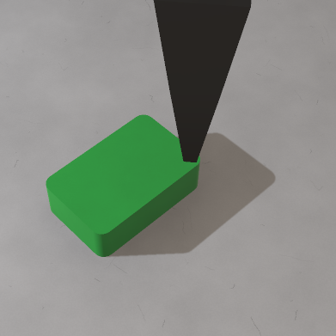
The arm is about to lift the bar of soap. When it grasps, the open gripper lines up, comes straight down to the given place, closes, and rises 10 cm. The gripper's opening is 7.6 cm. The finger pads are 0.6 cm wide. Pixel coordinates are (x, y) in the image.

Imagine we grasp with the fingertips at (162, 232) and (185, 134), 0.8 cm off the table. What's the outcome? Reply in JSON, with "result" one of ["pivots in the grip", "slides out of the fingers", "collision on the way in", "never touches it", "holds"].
{"result": "slides out of the fingers"}
